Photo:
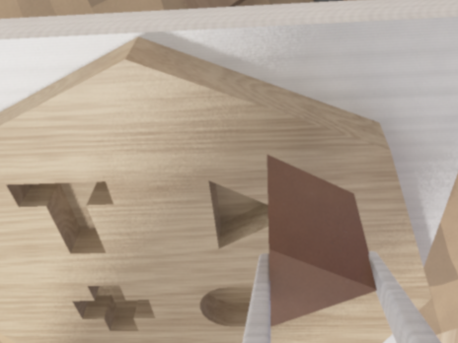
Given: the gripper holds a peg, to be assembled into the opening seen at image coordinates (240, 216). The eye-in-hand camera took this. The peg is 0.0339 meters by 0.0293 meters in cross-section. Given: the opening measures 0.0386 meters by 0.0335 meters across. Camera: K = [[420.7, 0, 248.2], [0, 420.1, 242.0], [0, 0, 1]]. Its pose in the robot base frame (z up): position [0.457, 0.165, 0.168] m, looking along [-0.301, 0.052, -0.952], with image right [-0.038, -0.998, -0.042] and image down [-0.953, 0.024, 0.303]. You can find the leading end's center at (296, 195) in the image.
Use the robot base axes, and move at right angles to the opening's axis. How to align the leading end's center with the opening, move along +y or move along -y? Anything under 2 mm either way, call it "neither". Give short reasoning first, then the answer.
Move right ≈ -21.4 mm, along [-0.01, -1.00, -0.01]
Move to the far side ≈ 26.6 mm, along [-0.89, 0.02, -0.46]
y: -21.4 × -1.0 + 26.6 × 0.02 = 21.9 mm
So: +y

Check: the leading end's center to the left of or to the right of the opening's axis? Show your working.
Leading end at (296, 195), opening at (240, 216)
Gap along the axis ≈ 19.5 mm
Pushed straight in, it lands at (293, 162)
Its miss has a component of 53.7 px right
Scale that way ≈ 2.51 px/mm
Offset = 53.7 / 2.51 = 21.4 mm
So: Right

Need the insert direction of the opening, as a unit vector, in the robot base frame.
[0.46, 0.00, -0.89]

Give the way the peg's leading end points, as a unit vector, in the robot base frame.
[0.46, 0.00, -0.89]

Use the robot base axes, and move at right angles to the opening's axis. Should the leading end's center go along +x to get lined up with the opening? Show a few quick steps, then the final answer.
Move right ≈ -21.4 mm, along [-0.01, -1.00, -0.01]
Move to the far side ≈ 26.6 mm, along [-0.89, 0.02, -0.46]
x: -21.4 × -0.01 + 26.6 × -0.89 = -23.5 mm
So: No

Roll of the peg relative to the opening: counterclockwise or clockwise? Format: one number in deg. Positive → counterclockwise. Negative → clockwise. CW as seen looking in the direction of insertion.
0

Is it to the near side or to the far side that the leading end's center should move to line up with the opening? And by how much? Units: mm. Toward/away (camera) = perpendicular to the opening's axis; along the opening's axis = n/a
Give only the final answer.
26.6 mm to the far side

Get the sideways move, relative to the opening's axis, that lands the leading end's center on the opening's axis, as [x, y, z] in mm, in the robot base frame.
[-23.3, 21.8, -12.0]

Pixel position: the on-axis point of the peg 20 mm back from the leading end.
(300, 235)
